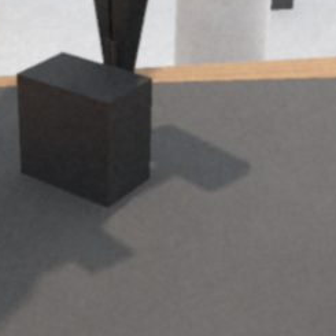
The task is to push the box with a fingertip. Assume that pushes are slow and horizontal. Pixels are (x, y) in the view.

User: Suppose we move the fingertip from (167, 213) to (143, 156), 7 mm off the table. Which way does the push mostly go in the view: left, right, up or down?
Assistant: up

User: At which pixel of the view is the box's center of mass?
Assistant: (84, 127)

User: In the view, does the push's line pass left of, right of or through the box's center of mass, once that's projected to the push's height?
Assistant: Right of it

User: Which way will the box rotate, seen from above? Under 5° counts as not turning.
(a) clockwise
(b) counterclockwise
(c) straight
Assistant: b
